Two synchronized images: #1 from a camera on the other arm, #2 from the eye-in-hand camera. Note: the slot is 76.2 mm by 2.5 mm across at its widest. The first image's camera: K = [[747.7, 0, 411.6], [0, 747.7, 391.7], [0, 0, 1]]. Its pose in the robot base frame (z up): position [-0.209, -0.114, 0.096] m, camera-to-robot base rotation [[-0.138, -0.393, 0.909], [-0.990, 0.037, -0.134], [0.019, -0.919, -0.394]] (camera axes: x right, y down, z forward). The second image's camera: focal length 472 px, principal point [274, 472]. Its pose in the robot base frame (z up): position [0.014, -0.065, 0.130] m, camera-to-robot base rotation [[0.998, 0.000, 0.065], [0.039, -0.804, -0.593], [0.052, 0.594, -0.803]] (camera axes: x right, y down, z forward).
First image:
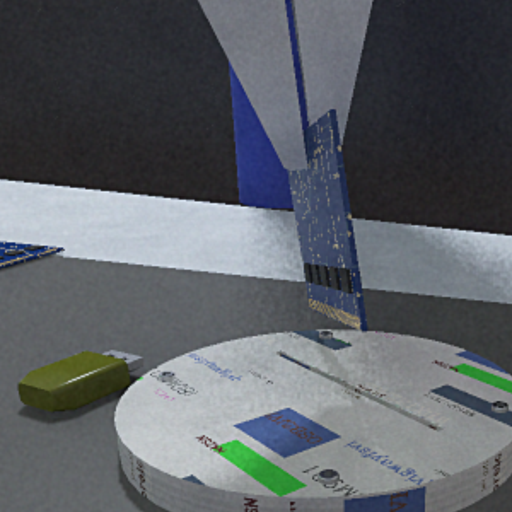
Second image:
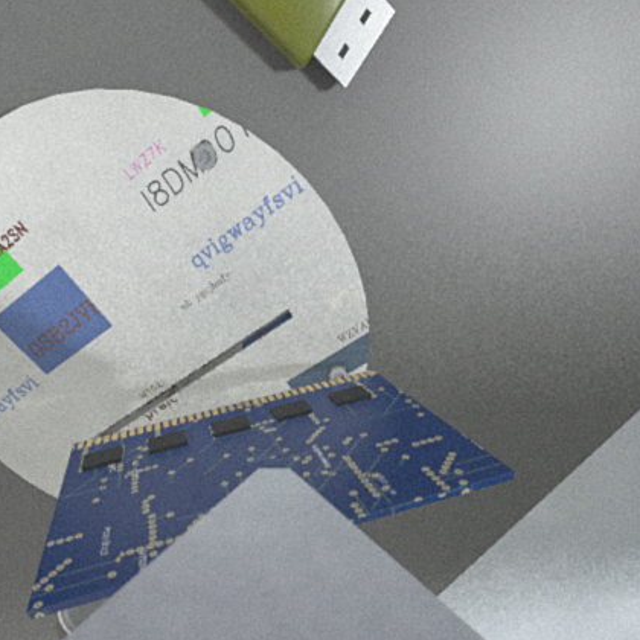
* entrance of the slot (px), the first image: [350, 386]
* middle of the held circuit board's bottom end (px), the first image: [334, 318]
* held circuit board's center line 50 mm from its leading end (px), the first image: [308, 147]
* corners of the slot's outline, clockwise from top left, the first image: [275, 353], [282, 351], [443, 427], [436, 430]
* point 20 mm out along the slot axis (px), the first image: [349, 321]
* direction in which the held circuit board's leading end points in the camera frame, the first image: [0.13, 0.96, 0.23]
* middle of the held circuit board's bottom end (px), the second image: [229, 407]
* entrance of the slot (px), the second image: [173, 390]
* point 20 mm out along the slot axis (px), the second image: [163, 428]
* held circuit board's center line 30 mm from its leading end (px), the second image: [254, 464]
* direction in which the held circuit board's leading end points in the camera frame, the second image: [-0.24, -0.48, 0.84]
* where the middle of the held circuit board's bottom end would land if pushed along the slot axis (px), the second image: [230, 379]
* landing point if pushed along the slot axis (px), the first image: [335, 367]
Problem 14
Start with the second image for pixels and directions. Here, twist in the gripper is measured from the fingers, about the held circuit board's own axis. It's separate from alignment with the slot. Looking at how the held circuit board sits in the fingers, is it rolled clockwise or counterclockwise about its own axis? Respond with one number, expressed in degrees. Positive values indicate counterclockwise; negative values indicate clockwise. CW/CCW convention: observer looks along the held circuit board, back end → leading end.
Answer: +9.2
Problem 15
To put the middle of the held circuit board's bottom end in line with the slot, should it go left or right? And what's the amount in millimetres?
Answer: left, 15 mm
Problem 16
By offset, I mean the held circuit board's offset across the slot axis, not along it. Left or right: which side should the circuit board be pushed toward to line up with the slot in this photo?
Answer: left
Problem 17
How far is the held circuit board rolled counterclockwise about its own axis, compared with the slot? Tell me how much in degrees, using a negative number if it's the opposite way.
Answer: -24.4
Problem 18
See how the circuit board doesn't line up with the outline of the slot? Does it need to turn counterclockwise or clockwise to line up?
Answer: counterclockwise
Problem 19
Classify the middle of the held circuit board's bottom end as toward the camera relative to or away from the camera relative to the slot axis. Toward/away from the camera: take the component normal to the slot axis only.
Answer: toward
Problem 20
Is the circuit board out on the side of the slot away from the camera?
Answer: No
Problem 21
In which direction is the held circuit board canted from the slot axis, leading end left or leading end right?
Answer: left
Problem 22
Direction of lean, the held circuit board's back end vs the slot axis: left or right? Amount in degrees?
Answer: right, 9.1°
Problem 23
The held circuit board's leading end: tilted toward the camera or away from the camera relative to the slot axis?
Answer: away
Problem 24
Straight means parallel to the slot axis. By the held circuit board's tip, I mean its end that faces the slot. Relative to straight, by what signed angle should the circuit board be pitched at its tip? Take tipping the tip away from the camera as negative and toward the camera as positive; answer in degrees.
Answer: +9.2°
